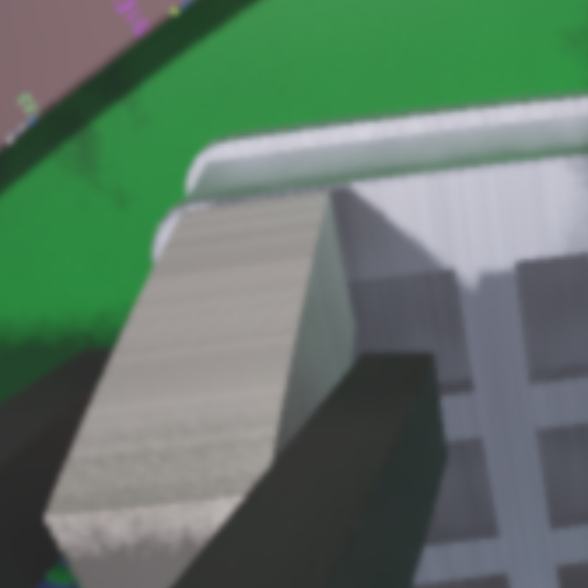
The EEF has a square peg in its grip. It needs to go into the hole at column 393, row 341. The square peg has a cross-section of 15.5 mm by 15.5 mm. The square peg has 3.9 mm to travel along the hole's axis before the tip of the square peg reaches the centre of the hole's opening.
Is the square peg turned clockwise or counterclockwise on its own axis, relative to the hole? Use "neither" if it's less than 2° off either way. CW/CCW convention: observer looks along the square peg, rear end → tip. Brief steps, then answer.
Across its tip, its midline runs from [209, 273] to [333, 257]
Matched to the hole, that would run from [209, 273] to [333, 257]
So it's rolled about 0°
=> neither
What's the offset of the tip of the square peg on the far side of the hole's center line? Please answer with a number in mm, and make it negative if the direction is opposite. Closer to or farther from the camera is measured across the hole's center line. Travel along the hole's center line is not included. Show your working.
Tip at [270, 265], hole at [393, 341]
Gap along the axis ≈ 3.9 mm
Pushed straight in, it lands at [275, 248]
Its miss has a component of 70.6 px toward the camera
Scale that way ≈ 8.08 px/mm
Offset = 70.6 / 8.08 = 8.7 mm
=> -8.7
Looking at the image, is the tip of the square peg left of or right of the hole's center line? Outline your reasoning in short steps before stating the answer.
Tip at [270, 265], hole at [393, 341]
Gap along the axis ≈ 3.9 mm
Pushed straight in, it lands at [275, 248]
Its miss has a component of 132.0 px left
Scale that way ≈ 9.09 px/mm
Offset = 132.0 / 9.09 = 14.5 mm
=> left
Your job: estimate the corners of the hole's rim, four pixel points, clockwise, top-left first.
[308, 286], [455, 268], [474, 392], [337, 409]
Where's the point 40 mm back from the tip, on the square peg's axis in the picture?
[202, 526]
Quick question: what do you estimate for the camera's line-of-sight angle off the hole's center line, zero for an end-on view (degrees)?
32°
